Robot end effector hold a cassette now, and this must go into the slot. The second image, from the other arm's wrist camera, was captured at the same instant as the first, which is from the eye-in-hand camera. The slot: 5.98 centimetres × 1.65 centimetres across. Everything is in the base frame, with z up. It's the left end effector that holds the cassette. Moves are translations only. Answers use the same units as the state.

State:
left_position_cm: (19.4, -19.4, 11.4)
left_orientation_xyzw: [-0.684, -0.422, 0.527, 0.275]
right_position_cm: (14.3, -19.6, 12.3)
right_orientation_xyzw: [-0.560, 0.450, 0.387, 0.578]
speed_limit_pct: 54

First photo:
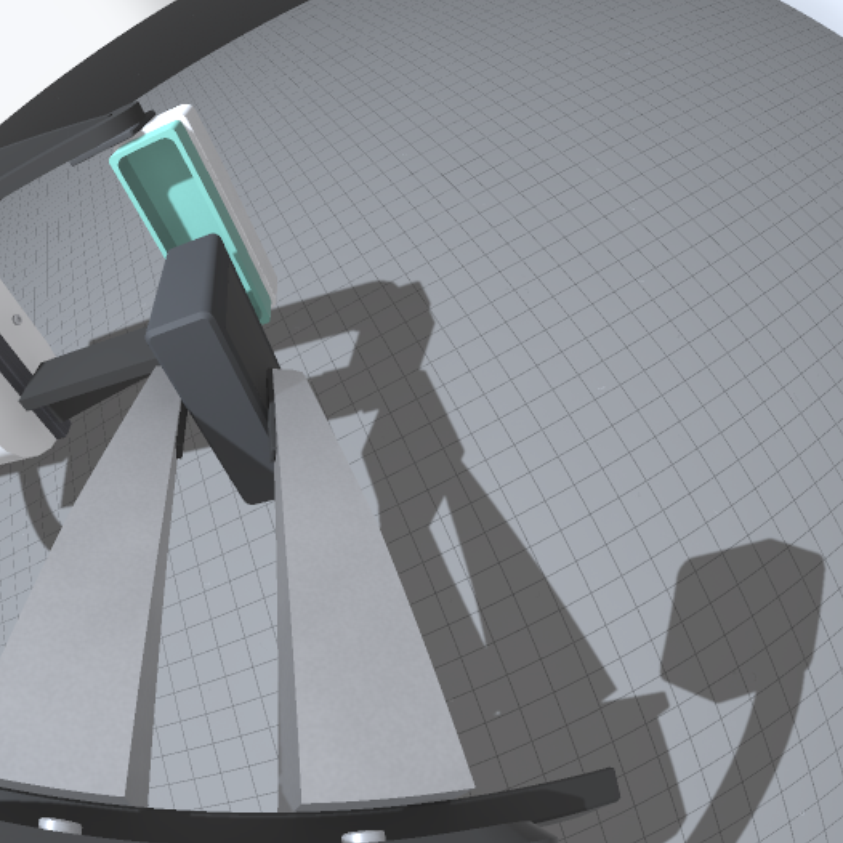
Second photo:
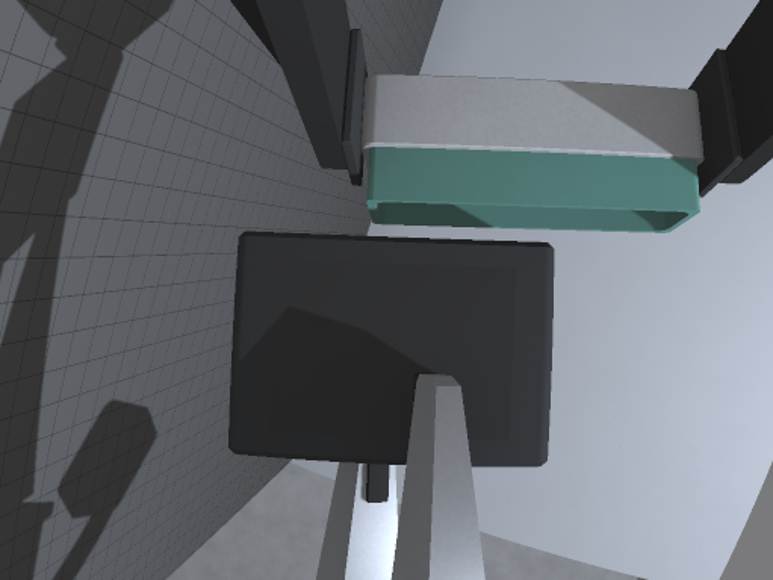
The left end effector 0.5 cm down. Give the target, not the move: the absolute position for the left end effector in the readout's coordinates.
(19.4, -19.4, 10.9)
